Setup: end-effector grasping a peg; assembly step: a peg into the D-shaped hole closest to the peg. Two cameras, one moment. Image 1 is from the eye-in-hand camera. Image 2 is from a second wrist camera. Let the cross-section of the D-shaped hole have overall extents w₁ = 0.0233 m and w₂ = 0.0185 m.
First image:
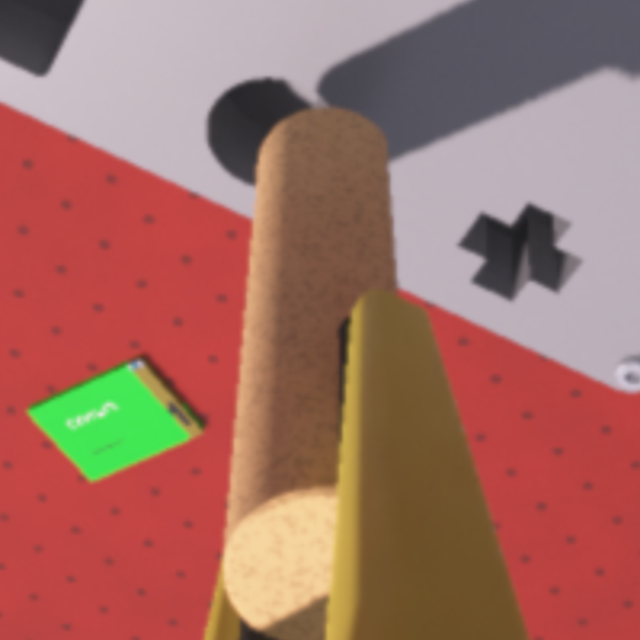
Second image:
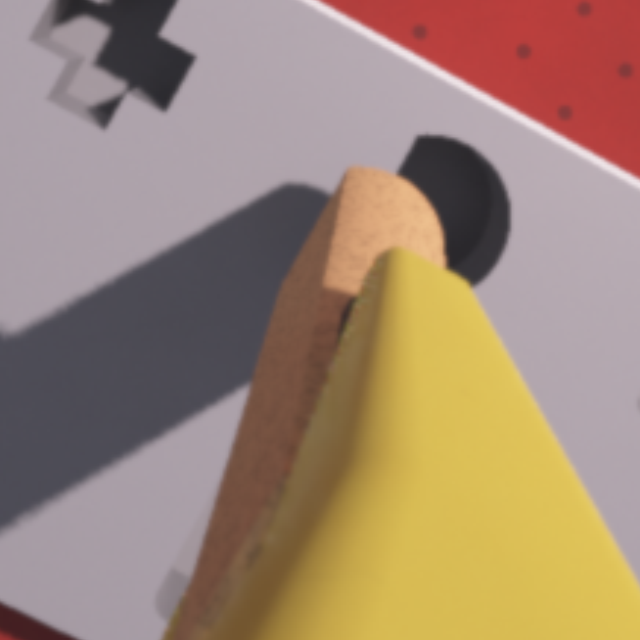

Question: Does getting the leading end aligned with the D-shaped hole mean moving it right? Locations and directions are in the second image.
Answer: Yes
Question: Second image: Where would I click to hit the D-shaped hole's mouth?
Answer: (427, 218)
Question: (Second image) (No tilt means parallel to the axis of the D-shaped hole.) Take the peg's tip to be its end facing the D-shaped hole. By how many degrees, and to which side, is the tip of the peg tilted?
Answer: 6° to the right
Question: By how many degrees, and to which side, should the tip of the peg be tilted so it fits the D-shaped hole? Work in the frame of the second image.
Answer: 6° to the left
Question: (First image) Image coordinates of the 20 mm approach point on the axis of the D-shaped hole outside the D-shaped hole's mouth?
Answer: (257, 207)
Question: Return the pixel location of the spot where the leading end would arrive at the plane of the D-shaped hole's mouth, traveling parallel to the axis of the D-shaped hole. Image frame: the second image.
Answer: (352, 235)
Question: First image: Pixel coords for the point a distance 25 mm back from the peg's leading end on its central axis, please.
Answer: (326, 248)
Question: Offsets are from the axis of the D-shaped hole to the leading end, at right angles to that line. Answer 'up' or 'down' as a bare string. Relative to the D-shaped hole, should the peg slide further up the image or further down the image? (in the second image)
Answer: up
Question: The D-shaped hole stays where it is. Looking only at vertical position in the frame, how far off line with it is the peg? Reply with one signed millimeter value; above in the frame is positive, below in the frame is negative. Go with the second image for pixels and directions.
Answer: -2.1 mm
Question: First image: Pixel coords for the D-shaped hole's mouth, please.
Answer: (273, 135)
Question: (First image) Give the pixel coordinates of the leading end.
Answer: (326, 166)
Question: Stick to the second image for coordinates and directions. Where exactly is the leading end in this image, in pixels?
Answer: (357, 248)
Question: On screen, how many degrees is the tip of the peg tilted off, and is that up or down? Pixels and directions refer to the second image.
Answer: 7°, up
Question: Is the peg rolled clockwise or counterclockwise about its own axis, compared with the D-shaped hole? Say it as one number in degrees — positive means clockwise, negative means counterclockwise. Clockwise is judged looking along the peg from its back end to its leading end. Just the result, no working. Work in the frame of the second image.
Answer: 0
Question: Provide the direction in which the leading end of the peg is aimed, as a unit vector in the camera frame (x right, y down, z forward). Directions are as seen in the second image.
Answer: [-0.01, -0.16, 0.99]
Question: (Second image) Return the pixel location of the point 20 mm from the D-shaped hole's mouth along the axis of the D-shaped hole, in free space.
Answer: (445, 241)
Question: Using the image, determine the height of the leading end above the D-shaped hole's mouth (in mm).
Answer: 11.5
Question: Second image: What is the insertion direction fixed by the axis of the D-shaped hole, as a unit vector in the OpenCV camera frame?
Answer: [-0.11, -0.04, 0.99]
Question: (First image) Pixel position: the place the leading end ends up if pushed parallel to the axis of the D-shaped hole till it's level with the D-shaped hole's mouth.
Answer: (333, 126)
